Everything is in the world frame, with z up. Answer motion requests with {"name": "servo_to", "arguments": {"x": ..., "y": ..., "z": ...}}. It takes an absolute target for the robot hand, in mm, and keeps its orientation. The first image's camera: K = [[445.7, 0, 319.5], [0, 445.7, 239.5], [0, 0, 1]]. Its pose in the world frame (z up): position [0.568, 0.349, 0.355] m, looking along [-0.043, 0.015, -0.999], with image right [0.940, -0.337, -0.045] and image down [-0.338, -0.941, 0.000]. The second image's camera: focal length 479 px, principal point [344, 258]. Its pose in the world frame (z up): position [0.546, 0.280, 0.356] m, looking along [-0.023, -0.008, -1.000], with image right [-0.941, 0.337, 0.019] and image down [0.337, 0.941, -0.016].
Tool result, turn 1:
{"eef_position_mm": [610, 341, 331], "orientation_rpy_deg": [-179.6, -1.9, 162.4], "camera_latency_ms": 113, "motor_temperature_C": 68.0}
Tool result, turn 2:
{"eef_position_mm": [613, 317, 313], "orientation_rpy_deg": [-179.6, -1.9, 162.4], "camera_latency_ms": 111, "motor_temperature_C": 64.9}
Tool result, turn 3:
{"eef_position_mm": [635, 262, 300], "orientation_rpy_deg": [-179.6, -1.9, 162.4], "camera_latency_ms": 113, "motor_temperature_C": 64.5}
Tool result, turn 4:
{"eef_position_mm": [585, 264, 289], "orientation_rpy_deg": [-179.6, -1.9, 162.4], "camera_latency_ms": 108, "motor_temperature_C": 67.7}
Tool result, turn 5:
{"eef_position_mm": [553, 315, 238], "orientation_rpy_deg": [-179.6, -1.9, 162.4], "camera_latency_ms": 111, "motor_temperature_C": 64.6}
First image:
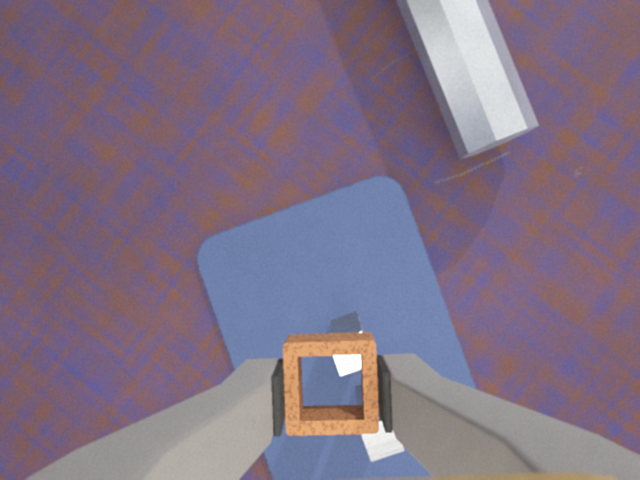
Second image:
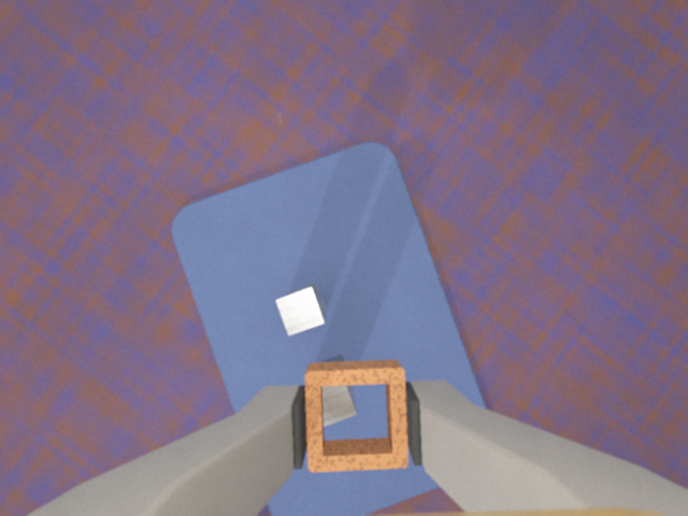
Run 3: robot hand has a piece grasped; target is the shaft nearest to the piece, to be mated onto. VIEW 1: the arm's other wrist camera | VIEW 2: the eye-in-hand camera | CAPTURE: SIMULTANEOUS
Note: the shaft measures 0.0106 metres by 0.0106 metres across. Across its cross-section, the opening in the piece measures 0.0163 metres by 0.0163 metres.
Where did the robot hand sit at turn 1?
[610, 341, 331]
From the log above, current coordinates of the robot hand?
[553, 315, 238]
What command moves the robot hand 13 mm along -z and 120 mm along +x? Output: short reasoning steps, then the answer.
Now at [553, 315, 238]
Move by [120, 0, -13]
x: 553 + 120 = 673
y: 315 + 0 = 315
z: 238 - 13 = 225
=> {"name": "servo_to", "arguments": {"x": 673, "y": 315, "z": 225}}
